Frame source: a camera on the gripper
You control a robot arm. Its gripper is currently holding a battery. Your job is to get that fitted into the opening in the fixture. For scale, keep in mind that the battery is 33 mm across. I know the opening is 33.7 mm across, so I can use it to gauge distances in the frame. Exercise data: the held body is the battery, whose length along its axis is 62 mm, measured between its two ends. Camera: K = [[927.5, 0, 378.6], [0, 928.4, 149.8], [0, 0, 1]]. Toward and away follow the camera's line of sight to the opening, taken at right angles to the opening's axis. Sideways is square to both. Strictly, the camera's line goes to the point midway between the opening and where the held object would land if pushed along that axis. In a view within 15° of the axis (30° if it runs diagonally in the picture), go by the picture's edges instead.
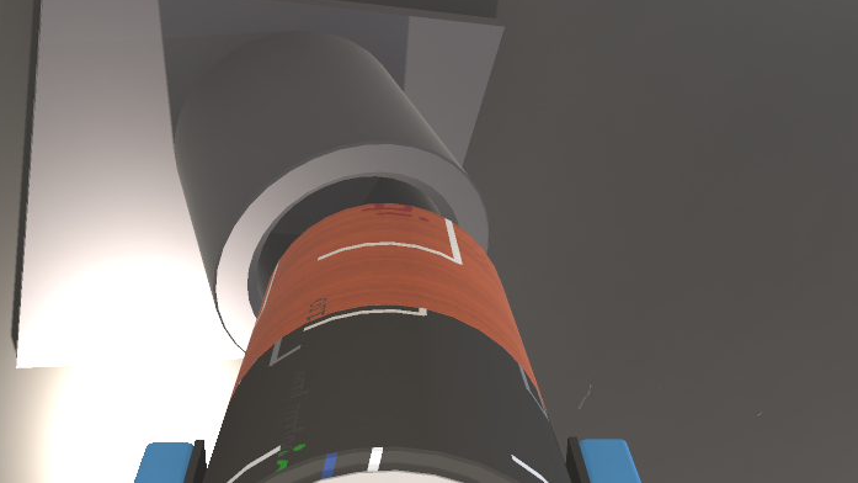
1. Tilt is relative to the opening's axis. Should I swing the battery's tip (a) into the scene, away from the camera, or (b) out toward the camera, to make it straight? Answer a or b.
b

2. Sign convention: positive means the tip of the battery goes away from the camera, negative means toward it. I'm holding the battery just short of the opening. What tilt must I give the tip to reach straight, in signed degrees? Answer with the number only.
-24.0

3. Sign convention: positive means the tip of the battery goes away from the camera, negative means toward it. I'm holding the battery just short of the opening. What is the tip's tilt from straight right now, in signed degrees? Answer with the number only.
24.0

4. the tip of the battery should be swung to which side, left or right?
left

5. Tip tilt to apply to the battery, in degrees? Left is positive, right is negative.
+10.2°

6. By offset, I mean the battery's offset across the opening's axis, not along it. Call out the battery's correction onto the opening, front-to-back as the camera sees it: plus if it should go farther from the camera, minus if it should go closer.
+14.1 mm

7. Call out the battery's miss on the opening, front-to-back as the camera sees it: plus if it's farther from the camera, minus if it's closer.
-14.1 mm

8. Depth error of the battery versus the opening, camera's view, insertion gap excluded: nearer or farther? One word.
nearer
